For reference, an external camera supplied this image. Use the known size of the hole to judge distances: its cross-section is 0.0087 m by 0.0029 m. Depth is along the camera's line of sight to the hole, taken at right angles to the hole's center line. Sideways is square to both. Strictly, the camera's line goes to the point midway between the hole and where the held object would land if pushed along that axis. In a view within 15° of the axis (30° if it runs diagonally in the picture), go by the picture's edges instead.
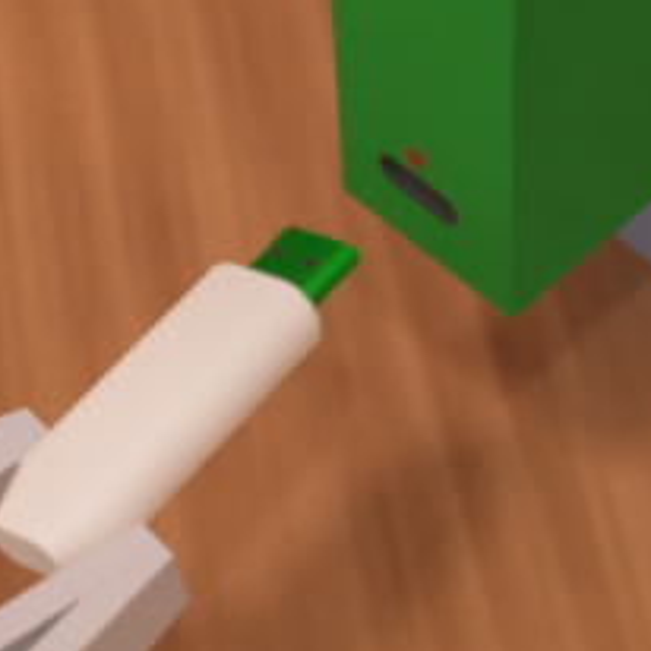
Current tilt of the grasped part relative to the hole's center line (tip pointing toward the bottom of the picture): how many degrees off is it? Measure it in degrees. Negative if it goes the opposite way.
-7
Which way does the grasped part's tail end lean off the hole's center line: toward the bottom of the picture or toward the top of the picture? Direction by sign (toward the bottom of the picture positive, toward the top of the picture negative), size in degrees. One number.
7
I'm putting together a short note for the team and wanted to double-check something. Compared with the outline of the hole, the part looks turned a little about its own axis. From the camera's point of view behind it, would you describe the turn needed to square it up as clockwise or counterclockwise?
Clockwise
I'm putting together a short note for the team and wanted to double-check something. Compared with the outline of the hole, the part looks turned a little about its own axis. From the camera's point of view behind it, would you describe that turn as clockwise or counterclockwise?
Counterclockwise
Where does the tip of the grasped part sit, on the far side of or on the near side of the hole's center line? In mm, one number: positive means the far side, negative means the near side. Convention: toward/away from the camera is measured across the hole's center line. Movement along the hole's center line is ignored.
-1.1
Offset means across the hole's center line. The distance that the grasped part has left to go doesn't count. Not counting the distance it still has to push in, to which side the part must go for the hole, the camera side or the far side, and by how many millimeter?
To the far side, 1.1 mm.
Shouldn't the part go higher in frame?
No
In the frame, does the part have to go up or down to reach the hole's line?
It has to go down in the frame.
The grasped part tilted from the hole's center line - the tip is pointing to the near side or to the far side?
Far side
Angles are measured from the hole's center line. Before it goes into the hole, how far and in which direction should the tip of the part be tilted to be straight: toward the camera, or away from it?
3° toward the camera
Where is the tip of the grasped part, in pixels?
(324,243)
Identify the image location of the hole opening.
(418,189)
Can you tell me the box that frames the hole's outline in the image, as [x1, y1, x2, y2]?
[382, 157, 454, 222]
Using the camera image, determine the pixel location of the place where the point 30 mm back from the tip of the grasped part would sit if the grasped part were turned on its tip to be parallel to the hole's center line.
(41,464)
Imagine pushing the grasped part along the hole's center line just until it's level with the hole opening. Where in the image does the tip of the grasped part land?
(412,173)
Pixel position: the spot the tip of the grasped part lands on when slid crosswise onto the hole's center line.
(330,258)
